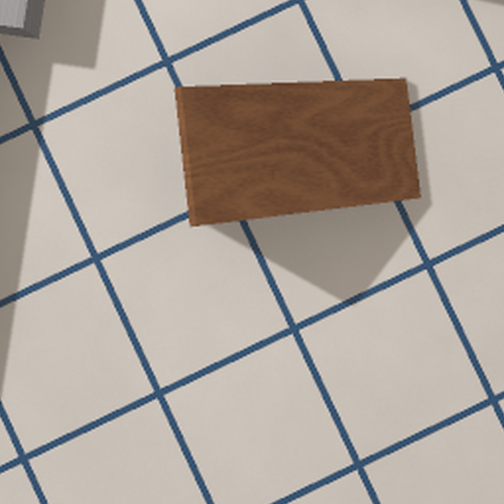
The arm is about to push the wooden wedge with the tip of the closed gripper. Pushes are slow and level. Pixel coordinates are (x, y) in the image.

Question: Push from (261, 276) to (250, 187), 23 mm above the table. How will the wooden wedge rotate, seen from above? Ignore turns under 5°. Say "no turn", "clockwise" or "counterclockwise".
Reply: clockwise
